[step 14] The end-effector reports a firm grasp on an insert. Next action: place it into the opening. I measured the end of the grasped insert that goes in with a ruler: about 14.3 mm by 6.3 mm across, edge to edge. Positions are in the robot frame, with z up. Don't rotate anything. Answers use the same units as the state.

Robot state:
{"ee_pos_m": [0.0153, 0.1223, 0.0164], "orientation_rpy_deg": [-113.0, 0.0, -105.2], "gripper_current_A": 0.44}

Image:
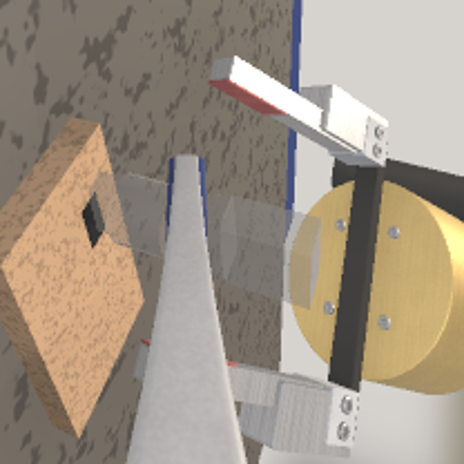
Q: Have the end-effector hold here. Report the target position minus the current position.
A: [0.0000, 0.0000, 0.0000]
